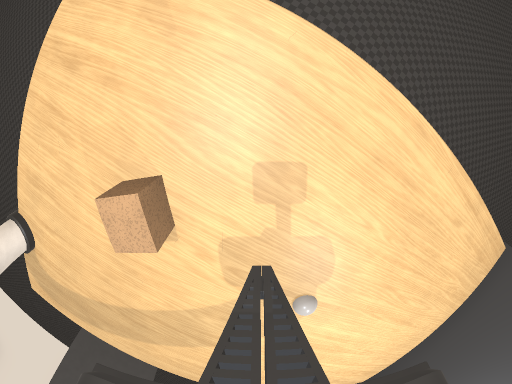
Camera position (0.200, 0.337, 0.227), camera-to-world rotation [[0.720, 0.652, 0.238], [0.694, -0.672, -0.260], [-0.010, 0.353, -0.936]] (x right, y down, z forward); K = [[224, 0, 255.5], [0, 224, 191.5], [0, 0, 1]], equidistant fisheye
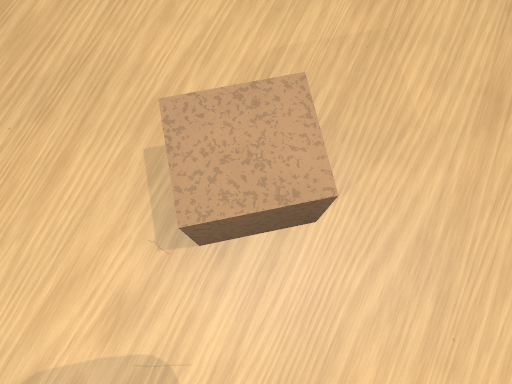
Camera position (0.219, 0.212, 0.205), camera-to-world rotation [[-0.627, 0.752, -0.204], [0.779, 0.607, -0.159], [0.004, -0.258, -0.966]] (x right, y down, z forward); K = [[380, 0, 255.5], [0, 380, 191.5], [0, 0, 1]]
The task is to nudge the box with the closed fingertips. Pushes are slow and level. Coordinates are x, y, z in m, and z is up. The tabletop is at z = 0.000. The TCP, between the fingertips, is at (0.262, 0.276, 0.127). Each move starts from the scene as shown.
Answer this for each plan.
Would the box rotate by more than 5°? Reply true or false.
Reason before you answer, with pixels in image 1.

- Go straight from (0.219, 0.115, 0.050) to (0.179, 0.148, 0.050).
Center of mass: (137, 213)
Path: (138, 275) to (122, 238)
Looking along the push, its line passes 0.016 m left of the center of mass.
Pushing on the left turns it clockwise.
Answer: true

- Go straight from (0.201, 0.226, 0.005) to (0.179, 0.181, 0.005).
Center of mass: (137, 213)
Path: (188, 188) to (152, 202)
The line of the push goes through the center of mass.
That leaves almost no lever to turn it.
Answer: false
